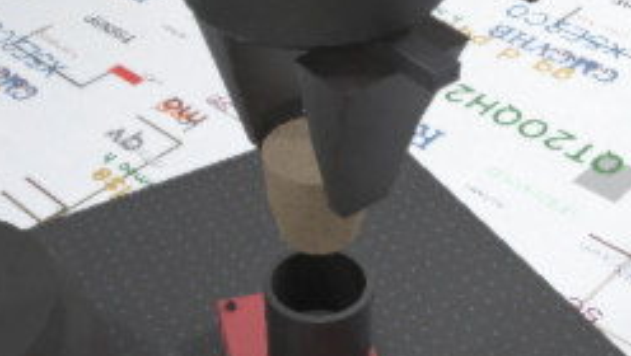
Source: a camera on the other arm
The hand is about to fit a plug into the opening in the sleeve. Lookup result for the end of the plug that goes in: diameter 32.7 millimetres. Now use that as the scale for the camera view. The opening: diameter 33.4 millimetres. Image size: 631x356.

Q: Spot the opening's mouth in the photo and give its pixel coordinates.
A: (318, 281)
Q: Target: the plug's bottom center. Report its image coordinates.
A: (318, 228)
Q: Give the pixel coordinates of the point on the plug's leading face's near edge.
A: (318, 254)
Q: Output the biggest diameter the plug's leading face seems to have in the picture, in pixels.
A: 77 px
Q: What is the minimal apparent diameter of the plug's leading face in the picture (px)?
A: 51 px
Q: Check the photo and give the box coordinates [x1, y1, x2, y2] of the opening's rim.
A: [270, 249, 365, 316]
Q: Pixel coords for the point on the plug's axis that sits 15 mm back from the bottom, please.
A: (318, 192)
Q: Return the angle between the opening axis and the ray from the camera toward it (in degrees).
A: 45°
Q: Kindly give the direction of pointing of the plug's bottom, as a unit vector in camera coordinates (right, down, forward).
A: [0.04, 0.69, 0.72]
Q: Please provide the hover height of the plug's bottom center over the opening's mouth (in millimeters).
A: 25.0 mm
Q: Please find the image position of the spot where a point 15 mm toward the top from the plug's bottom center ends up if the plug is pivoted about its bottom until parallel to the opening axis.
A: (318, 192)
